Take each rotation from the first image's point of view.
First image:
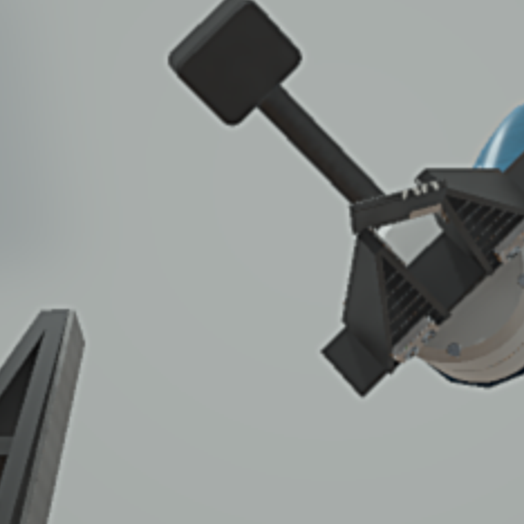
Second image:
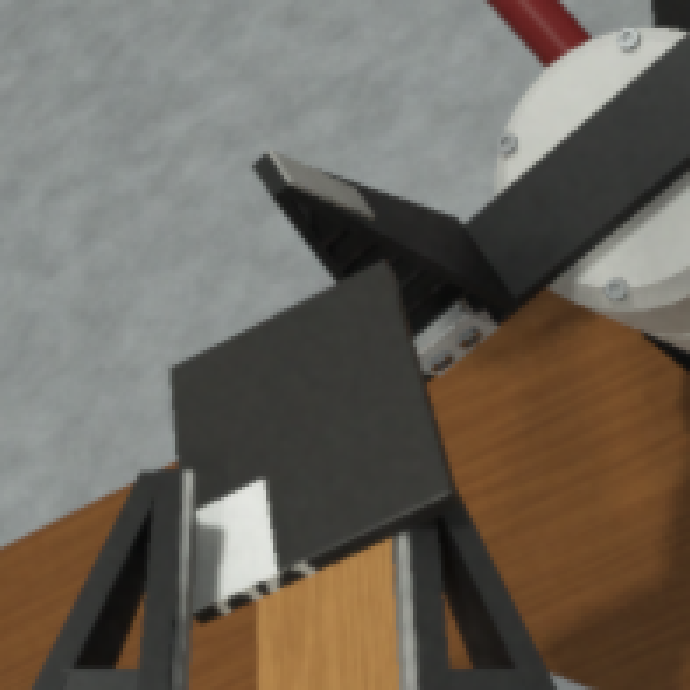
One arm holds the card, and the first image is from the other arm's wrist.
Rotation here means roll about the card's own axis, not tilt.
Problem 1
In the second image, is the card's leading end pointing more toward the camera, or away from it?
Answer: away
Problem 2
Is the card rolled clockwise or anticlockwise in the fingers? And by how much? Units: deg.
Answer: 28° clockwise
